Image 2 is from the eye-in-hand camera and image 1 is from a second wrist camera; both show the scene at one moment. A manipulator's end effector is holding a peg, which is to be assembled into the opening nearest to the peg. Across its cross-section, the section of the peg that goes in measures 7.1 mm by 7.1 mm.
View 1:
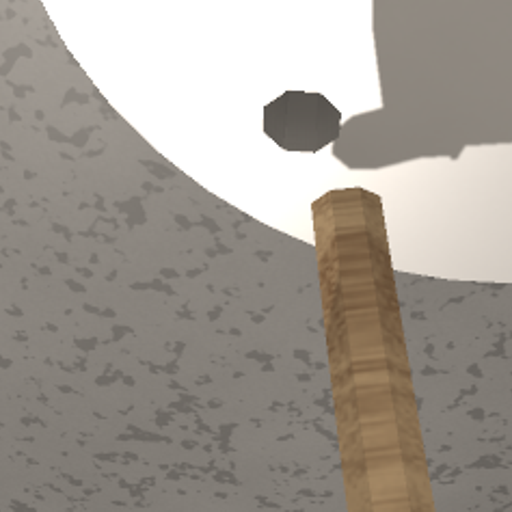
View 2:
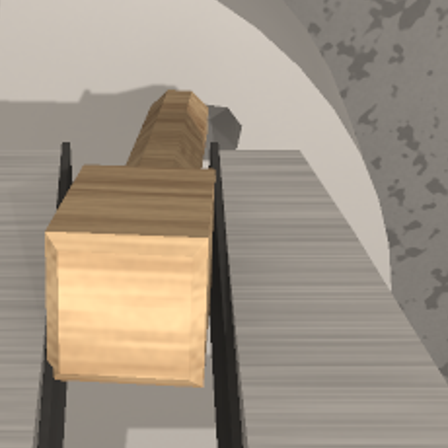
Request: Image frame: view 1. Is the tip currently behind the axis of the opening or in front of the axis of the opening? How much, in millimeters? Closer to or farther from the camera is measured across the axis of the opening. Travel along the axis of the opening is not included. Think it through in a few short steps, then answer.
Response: View 1: tip at x=346, y=207, opening at x=301, y=122
View 2: tip at x=179, y=118, opening at x=209, y=133
Let g be the gap along the axis, d the offset away from view 1's camera, and s the offset to the right in view 1
s ≈ 4.9 mm
In view 1 it looks 8.7 mm out along the axis: 0.6 g + 0.8 d - 0.03 s = 8.7
In view 2 it looks -2.2 mm out along the axis: 0.46 g - 0.86 d - 0.21 s = -2.2
Solving: g = 7.5 mm, d = 5.4 mm
So: behind, 5.4 mm
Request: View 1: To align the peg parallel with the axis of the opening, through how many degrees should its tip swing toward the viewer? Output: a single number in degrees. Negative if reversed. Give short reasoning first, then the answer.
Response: Tip at x=346, y=207
30 mm back along its center line: x=385, y=477
If it were straight, that would be at x=347, y=440
The difference has a component of 46.6 px away from the viewer
At about 6.37 px/mm, that's 46.6 / 6.37 = 7.3 mm
Its tail end leans asin(7.3 / 30) = 14° that way, so its tip points toward the viewer
So: -14
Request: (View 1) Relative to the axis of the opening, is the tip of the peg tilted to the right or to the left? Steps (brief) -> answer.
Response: Tip at x=346, y=207
30 mm back along its center line: x=385, y=477
If it were straight, that would be at x=347, y=440
The difference has a component of 41.8 px to the right
At about 12.23 px/mm, that's 41.8 / 12.23 = 3.4 mm
Its tail end leans asin(3.4 / 30) = 7° that way, so its tip points to the left
So: left
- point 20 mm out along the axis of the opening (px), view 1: x=293, y=250
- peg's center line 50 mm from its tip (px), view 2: x=143, y=247
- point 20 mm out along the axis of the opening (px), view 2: x=218, y=212
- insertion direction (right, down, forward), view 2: [0.00, -0.56, 0.83]
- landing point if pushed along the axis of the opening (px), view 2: x=177, y=92
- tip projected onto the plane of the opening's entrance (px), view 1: x=346, y=163
